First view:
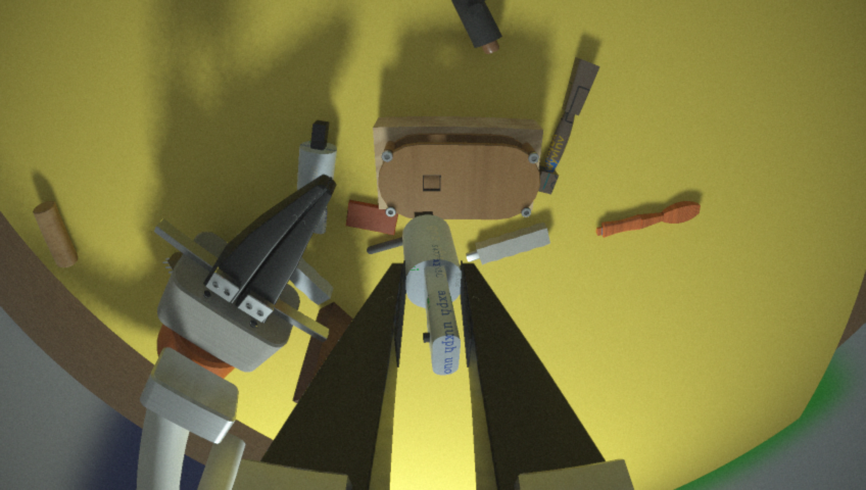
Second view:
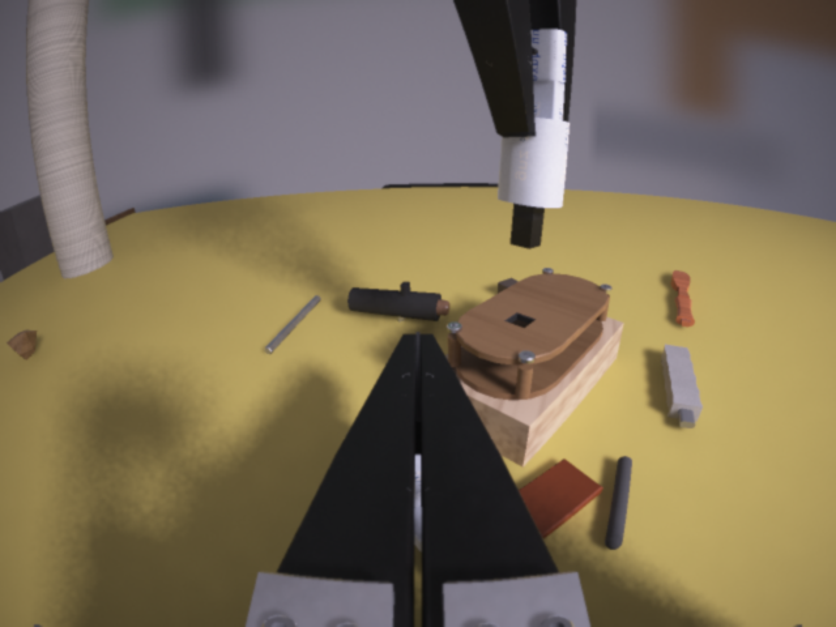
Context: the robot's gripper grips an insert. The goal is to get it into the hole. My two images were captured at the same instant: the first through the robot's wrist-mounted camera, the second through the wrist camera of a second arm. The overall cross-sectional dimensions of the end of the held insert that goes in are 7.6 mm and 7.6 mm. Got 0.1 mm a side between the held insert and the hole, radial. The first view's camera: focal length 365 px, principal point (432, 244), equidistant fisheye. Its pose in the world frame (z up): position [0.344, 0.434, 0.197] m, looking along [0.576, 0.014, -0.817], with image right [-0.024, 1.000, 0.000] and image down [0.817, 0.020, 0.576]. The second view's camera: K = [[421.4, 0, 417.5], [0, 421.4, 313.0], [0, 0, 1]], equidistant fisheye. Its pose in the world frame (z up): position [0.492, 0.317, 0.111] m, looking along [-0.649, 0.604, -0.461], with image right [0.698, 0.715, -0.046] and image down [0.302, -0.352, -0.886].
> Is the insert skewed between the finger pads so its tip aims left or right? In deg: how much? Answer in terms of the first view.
left, 6°

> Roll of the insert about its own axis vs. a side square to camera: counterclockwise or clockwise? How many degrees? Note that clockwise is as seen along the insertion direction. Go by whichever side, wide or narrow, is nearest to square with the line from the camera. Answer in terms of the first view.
clockwise, 7°

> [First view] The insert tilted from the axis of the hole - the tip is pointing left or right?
left

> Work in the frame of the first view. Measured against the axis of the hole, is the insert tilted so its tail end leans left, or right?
right

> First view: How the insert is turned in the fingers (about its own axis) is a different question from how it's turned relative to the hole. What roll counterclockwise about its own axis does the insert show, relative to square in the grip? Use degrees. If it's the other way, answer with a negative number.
0

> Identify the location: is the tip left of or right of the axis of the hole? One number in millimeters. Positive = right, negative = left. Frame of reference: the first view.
-3.3

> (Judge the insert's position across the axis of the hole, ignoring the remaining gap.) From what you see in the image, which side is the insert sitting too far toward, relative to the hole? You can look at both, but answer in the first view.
The left

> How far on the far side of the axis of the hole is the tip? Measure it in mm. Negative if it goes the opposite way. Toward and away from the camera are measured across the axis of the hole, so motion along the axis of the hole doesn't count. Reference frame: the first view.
+2.1
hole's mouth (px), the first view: (431, 183)
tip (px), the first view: (423, 219)
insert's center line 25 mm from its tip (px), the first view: (429, 255)
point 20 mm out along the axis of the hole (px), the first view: (431, 202)
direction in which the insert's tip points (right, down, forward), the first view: [-0.11, -0.58, 0.81]
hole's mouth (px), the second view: (520, 320)
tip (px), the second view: (525, 245)
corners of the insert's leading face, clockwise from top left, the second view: (509, 244), (521, 241), (540, 246), (529, 249)
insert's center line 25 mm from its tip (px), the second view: (532, 170)
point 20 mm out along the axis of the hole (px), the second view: (523, 269)
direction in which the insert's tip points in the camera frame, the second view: [-0.03, 0.92, 0.40]
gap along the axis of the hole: 30.3 mm
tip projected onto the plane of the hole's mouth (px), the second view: (520, 325)
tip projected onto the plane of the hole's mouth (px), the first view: (424, 187)

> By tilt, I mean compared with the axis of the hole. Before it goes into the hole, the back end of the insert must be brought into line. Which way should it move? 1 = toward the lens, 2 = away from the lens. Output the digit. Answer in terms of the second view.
1
